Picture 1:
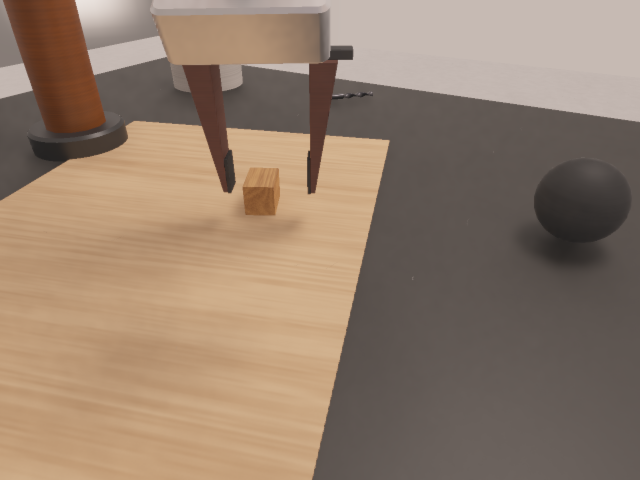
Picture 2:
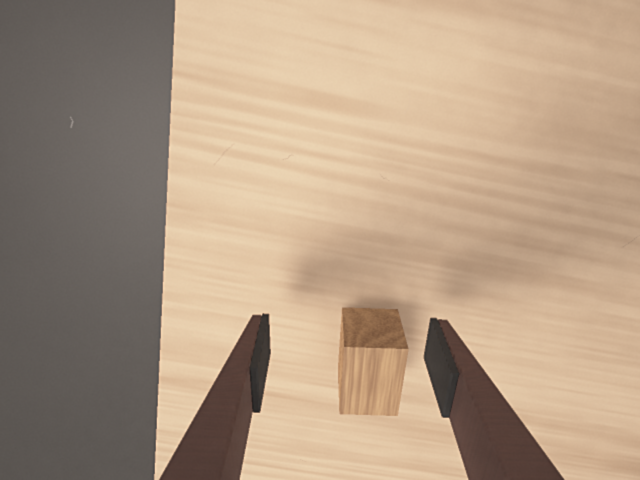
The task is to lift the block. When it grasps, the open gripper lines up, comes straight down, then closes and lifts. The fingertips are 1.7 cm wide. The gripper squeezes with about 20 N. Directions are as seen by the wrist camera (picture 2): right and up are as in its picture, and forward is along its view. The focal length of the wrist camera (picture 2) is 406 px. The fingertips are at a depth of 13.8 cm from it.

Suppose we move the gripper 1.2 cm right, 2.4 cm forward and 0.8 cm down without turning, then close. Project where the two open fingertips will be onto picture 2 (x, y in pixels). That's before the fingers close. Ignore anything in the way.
(307, 339) and (440, 343)

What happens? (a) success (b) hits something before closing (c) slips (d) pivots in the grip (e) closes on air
a

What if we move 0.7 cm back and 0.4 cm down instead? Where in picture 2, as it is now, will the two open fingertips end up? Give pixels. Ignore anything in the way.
(267, 350) and (431, 355)

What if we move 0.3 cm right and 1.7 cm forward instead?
(283, 323) and (421, 326)
